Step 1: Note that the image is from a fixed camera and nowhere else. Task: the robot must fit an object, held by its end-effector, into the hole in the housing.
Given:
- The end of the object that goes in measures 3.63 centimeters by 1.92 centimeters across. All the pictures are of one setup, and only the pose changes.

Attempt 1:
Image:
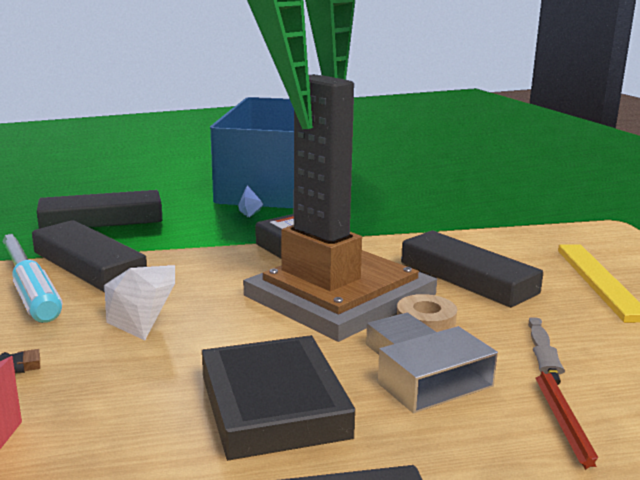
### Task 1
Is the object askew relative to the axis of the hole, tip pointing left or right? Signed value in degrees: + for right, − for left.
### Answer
0

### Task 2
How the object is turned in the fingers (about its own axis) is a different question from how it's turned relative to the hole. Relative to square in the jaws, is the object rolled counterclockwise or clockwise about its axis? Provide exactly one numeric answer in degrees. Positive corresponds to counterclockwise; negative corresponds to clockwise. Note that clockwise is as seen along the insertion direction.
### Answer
0

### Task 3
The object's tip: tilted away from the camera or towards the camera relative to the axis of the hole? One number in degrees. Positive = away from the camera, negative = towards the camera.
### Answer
0

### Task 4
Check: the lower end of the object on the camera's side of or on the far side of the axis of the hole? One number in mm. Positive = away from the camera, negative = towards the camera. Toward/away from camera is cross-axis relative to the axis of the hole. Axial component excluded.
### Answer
0.0
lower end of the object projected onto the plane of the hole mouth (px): (321, 232)

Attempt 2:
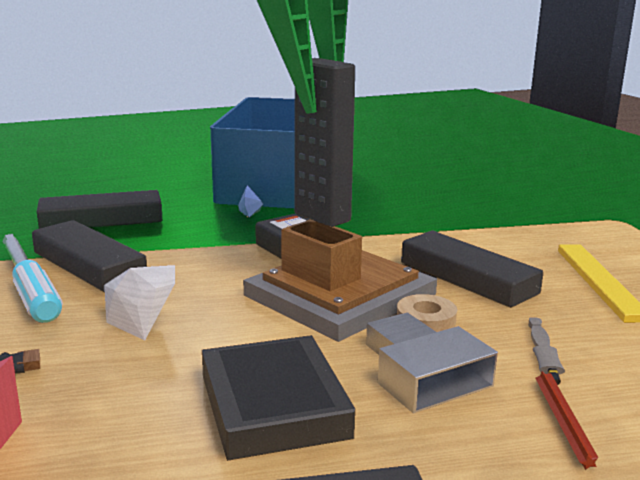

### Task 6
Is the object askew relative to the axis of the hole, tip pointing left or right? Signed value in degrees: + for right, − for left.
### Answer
0

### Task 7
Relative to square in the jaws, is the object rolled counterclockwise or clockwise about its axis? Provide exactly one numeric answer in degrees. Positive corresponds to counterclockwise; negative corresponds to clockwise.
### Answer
-10

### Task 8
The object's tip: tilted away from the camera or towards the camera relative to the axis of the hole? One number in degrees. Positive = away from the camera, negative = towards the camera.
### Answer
0

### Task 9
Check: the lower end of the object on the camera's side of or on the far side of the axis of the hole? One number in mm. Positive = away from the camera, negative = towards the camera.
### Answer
-0.4
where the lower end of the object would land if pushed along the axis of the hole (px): (322, 232)

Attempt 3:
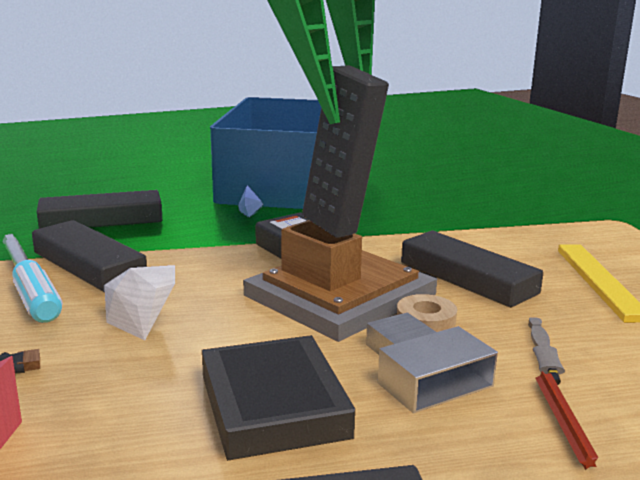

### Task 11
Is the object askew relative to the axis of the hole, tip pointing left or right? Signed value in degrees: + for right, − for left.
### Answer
-9

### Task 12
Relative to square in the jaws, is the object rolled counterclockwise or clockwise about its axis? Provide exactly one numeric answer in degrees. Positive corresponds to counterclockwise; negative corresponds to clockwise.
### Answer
-3

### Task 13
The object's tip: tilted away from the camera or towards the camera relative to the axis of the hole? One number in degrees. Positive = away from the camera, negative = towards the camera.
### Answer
4

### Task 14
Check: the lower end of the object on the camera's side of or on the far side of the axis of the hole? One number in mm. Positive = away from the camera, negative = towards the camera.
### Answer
-4.3
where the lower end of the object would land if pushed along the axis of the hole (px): (328, 234)

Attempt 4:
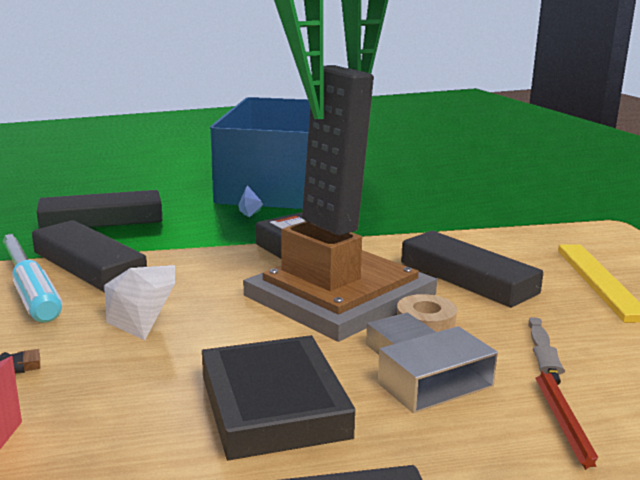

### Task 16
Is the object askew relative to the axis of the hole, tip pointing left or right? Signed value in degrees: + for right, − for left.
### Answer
-4

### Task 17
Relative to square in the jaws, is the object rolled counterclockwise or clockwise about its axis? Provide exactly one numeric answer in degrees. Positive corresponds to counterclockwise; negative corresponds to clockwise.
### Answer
15

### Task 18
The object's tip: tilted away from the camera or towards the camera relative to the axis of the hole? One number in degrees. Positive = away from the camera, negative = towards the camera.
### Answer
0

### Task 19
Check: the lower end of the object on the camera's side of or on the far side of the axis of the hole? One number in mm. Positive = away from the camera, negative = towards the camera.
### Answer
-4.1
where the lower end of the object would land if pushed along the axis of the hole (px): (329, 234)

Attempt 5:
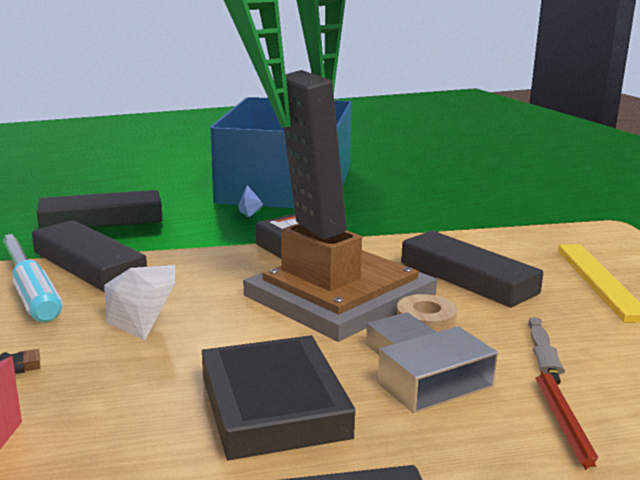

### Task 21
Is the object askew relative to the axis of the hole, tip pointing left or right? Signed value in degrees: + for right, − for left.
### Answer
7

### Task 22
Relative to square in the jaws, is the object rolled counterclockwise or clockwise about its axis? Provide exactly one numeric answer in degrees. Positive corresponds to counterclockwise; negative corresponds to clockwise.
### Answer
0

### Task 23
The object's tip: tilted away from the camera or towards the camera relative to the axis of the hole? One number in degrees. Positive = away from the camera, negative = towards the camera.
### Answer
7

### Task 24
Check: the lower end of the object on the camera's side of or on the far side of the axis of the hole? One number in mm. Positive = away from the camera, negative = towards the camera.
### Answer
-0.4
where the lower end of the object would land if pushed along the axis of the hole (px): (320, 232)

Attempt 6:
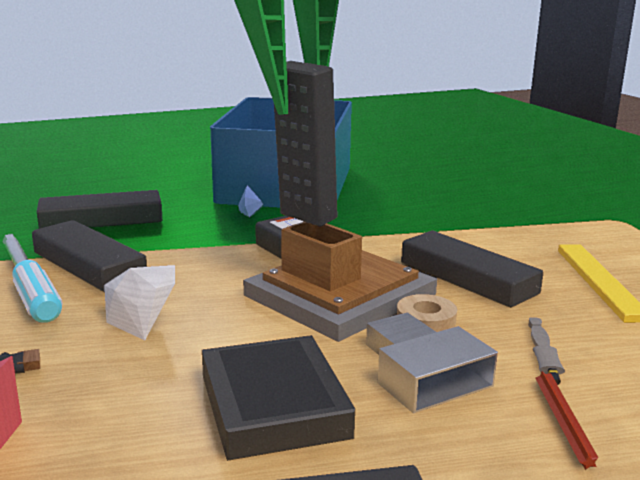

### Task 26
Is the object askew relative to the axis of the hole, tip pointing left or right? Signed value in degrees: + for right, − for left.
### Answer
3

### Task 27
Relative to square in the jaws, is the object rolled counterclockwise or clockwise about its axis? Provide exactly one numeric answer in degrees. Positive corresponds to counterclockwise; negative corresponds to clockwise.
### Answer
6

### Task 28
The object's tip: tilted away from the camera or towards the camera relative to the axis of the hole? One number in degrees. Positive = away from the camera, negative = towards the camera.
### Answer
5

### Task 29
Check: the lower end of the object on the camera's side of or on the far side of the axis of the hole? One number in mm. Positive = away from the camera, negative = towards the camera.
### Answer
8.9
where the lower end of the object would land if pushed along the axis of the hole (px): (308, 227)

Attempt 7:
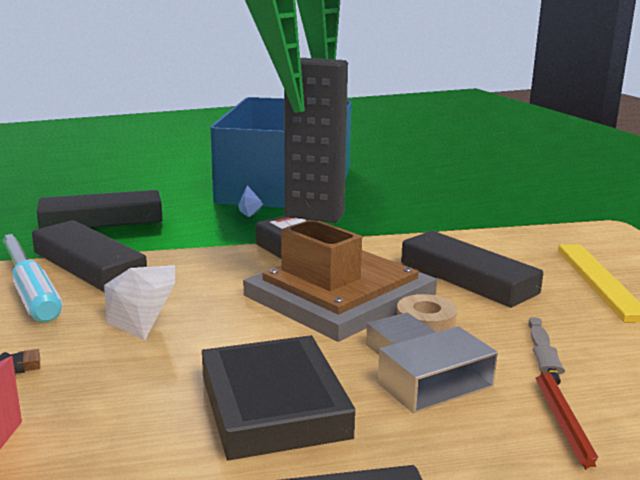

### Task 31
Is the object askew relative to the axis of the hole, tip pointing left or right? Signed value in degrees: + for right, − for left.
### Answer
0

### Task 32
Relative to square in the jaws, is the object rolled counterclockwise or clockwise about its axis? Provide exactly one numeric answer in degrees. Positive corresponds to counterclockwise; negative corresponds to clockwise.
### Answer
20

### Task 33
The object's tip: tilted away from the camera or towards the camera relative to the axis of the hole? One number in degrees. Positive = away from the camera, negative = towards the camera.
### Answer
0

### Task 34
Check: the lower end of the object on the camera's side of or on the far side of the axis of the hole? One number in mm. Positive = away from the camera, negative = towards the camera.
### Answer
0.0
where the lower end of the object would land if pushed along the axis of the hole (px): (314, 232)

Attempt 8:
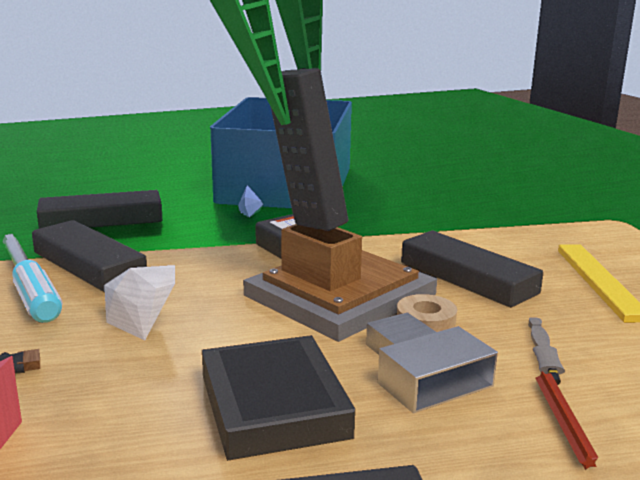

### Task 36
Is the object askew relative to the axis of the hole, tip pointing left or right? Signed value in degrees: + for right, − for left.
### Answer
11

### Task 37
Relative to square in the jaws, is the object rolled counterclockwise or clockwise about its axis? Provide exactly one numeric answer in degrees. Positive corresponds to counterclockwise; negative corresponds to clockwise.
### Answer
-3

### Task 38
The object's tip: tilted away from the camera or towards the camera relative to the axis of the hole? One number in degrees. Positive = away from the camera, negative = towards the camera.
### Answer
-2

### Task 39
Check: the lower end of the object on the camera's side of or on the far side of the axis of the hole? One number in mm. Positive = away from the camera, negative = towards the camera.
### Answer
3.0
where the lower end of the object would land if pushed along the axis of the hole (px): (321, 230)
